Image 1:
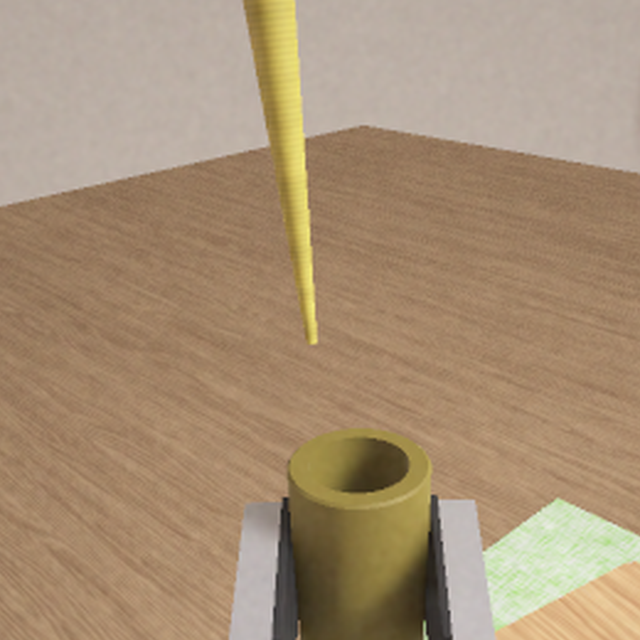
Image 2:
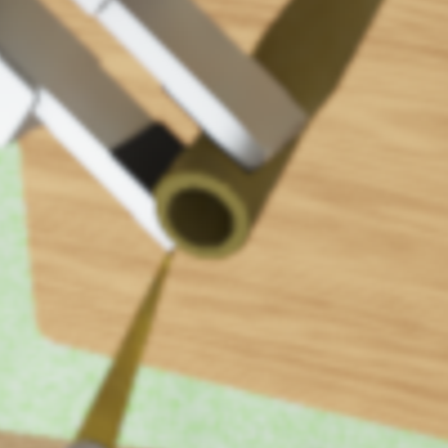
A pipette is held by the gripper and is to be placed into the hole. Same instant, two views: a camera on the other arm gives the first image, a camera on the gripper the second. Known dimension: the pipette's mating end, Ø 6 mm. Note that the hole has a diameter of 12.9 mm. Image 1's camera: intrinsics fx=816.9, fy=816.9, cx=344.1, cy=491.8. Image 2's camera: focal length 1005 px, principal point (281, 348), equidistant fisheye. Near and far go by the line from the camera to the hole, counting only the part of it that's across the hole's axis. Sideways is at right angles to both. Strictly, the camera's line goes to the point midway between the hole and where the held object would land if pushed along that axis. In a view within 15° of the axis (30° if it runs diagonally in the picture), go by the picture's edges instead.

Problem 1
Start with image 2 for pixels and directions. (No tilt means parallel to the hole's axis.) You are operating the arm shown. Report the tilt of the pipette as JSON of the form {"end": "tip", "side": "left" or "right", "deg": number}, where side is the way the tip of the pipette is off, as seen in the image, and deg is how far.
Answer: {"end": "tip", "side": "left", "deg": 6}

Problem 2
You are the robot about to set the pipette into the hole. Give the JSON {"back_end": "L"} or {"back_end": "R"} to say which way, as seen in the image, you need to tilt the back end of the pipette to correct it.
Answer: {"back_end": "L"}

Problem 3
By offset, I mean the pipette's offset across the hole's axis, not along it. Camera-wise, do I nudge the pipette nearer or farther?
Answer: farther

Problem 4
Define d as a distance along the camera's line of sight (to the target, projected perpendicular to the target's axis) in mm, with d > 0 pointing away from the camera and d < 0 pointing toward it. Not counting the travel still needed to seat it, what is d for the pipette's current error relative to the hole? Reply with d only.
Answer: -5.3
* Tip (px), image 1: (311, 342)
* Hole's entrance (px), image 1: (358, 463)
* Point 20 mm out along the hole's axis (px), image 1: (356, 314)
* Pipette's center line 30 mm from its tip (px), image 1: (273, 36)
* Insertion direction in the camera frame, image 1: [0.03, 0.82, 0.58]
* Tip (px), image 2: (170, 251)
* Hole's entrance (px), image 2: (200, 218)
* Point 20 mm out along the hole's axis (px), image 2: (159, 285)
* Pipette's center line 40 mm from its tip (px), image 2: (99, 431)
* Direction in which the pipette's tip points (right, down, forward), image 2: [0.14, -0.64, 0.75]
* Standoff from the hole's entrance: 17.6 mm
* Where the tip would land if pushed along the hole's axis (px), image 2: (206, 194)
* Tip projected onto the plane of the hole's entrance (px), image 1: (318, 473)

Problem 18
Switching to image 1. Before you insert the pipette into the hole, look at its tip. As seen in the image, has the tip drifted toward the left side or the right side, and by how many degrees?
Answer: The right side, 4 degrees
